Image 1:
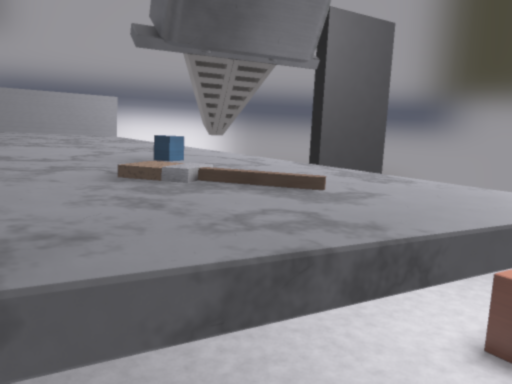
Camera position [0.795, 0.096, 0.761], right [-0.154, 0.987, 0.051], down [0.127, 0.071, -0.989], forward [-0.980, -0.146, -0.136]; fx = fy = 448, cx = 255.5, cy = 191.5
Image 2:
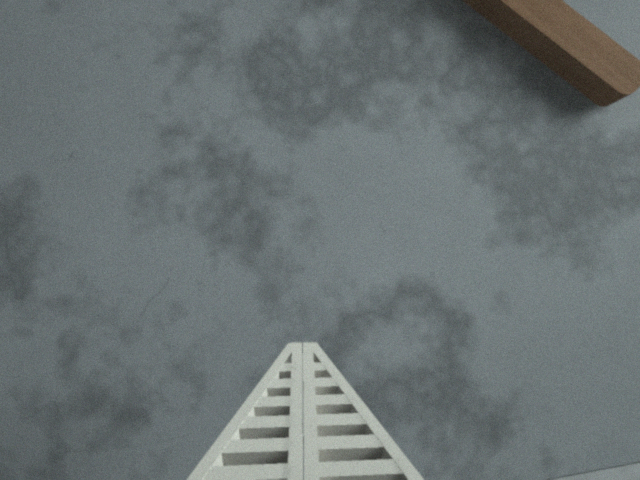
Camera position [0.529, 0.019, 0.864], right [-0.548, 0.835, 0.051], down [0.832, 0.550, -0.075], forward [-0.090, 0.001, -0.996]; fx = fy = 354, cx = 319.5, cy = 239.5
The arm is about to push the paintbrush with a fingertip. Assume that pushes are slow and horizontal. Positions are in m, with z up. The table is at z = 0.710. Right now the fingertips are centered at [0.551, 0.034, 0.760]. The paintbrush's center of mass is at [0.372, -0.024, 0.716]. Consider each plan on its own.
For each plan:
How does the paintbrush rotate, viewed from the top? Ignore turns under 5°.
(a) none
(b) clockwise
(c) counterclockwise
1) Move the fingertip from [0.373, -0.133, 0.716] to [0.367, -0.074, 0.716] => a
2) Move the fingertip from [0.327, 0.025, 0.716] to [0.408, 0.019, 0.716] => b
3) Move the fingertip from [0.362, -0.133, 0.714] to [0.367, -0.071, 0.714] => a
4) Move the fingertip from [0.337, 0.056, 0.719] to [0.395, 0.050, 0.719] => b
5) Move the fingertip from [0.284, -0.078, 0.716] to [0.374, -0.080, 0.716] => c
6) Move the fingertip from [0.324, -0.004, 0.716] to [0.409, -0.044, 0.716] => b
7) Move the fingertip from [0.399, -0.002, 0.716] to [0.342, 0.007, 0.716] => c
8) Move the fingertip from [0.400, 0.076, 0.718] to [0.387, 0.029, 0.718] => a
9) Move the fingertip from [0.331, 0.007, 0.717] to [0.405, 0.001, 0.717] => b
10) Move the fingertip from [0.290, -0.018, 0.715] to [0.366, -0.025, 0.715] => a
